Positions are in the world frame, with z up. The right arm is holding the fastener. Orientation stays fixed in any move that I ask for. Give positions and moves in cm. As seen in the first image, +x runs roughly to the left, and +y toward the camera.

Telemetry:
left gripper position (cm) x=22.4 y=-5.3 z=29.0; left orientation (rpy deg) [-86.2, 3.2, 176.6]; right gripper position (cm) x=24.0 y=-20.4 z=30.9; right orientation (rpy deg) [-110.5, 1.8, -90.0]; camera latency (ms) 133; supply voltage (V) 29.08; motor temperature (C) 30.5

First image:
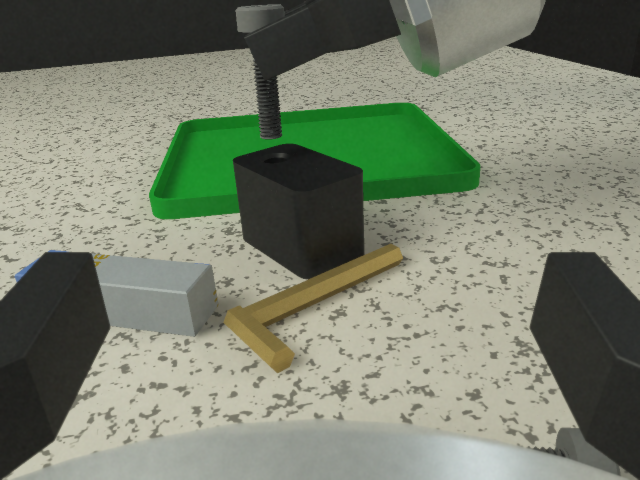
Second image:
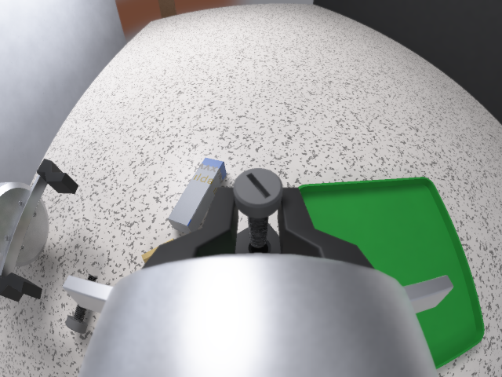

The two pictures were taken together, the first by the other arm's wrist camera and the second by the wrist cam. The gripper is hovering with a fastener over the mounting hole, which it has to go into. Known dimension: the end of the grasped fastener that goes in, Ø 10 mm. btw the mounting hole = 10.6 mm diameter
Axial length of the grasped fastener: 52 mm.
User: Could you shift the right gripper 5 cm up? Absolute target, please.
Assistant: x=24.0 y=-20.4 z=35.9
